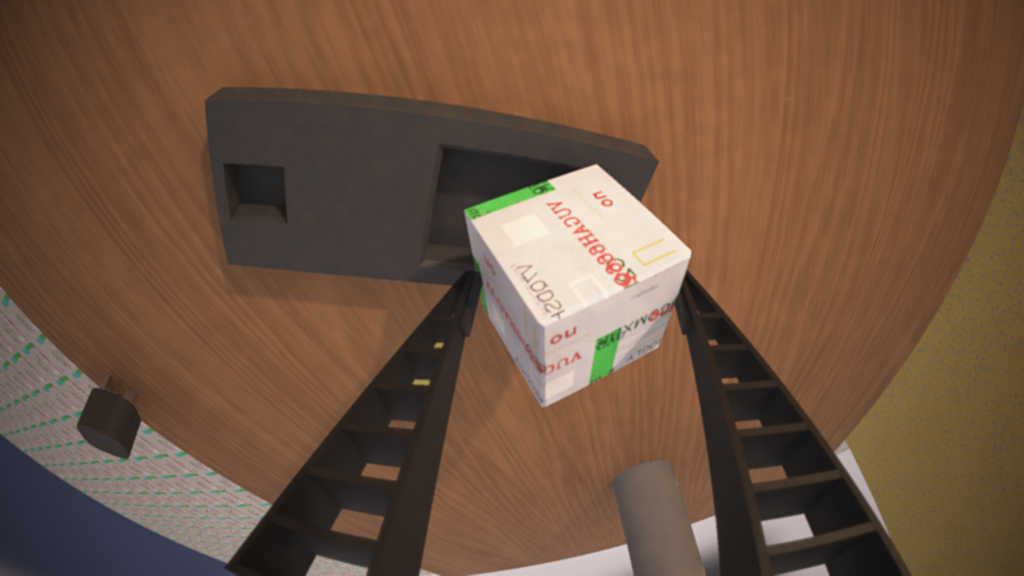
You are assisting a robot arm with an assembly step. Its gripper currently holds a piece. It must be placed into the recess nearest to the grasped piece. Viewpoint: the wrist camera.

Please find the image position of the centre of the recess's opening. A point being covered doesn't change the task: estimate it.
(498, 219)
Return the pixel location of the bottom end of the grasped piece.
(535, 237)
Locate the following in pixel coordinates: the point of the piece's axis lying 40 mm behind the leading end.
(602, 323)
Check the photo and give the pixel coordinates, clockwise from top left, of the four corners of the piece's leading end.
(466, 209), (592, 166), (585, 259), (484, 302)
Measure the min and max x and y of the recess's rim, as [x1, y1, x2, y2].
[424, 149, 580, 275]
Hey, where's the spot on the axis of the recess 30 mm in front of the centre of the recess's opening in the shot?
(509, 275)
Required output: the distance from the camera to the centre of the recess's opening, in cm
15.0 cm
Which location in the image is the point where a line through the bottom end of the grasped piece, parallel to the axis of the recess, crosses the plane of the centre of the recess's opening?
(530, 220)
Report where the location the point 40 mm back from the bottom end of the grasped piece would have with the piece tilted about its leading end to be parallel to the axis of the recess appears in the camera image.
(560, 326)
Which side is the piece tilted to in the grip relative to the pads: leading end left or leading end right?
left
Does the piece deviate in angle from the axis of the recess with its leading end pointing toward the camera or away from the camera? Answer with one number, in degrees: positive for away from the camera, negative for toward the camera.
-9
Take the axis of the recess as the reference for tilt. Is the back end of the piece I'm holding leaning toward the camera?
No.
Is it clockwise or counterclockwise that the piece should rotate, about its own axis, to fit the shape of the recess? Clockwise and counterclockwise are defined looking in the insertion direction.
clockwise
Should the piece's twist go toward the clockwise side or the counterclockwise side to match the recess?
clockwise
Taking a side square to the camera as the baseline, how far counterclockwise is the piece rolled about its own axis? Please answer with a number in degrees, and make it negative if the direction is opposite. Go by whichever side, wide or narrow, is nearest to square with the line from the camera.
-25
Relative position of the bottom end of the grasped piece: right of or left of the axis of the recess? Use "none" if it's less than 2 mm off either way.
right
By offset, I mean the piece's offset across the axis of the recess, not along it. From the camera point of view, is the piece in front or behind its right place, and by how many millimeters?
Behind, 3.7 mm
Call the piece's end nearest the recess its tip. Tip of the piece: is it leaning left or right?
Left.
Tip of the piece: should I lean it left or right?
Right.
